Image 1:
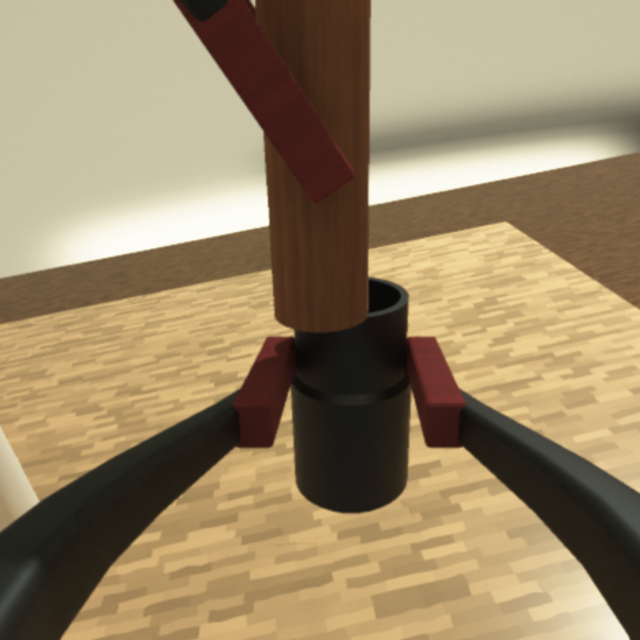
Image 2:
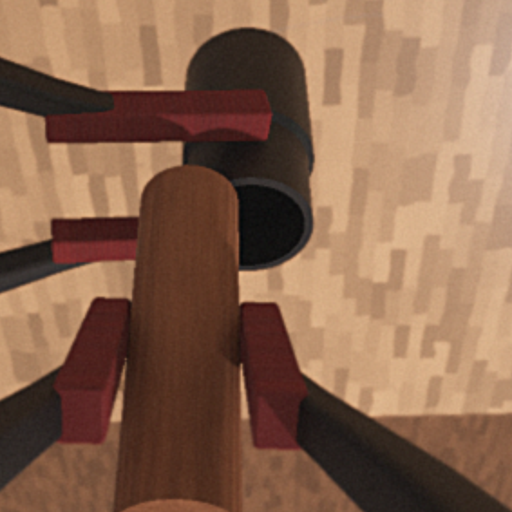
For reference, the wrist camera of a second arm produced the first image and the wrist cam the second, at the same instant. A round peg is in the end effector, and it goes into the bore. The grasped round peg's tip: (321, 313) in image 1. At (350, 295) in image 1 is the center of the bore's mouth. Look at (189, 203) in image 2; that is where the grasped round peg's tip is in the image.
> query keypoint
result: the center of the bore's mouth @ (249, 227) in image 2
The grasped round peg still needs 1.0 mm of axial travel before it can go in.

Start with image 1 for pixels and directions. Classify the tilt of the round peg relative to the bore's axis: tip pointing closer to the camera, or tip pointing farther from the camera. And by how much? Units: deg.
0 degrees
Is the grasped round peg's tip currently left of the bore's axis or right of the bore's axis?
left
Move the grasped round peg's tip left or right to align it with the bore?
right
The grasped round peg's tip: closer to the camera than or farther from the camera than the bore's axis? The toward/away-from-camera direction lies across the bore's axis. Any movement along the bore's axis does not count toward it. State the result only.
closer
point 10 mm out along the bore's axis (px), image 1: (350, 252)
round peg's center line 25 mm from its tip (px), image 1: (318, 190)
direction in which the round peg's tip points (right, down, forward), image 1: [0.00, 0.90, 0.44]
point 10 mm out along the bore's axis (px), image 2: (250, 262)
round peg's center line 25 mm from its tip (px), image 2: (185, 298)
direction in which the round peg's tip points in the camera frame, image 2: [0.02, -0.79, 0.61]
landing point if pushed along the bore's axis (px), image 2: (189, 199)
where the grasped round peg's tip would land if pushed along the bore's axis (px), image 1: (321, 317)
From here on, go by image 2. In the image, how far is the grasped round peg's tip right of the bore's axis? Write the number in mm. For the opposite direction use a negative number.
-12
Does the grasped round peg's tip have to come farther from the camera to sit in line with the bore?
yes
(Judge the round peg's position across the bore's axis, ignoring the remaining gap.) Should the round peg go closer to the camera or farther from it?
Farther
